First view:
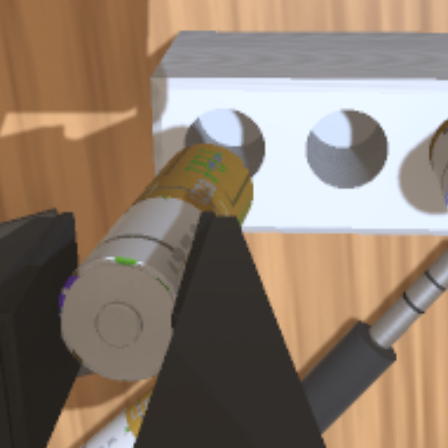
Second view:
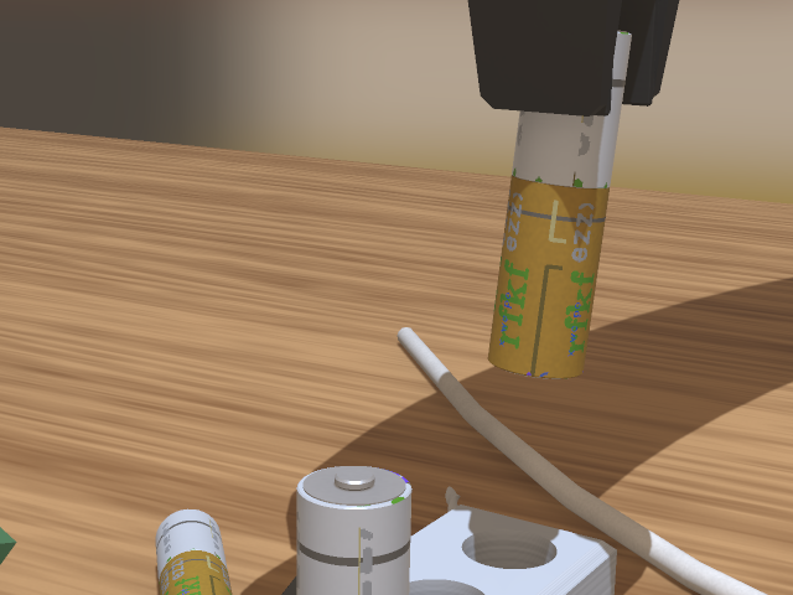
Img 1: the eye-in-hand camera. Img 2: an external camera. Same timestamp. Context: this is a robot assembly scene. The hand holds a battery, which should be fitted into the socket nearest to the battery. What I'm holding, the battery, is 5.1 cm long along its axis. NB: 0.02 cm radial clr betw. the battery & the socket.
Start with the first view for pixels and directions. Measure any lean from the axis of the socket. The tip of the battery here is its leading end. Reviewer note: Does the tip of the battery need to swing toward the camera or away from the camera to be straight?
The tip needs to swing 2° toward the camera.
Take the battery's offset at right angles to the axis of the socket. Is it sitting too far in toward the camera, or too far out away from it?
Too far in toward the camera
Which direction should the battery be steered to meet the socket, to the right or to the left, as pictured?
It should be steered to the right.
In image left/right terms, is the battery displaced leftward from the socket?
Yes
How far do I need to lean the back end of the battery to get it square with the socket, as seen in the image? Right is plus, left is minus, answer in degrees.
6°
